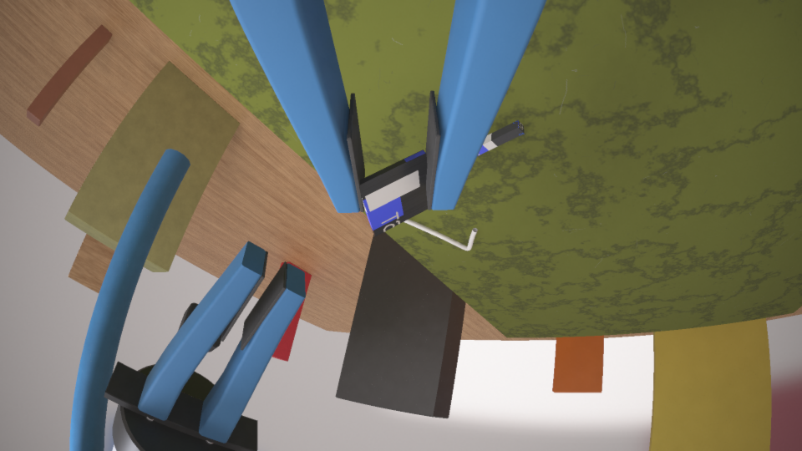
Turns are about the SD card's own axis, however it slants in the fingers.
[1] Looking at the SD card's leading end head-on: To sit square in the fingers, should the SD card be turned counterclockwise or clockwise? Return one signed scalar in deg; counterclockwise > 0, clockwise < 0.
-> 27
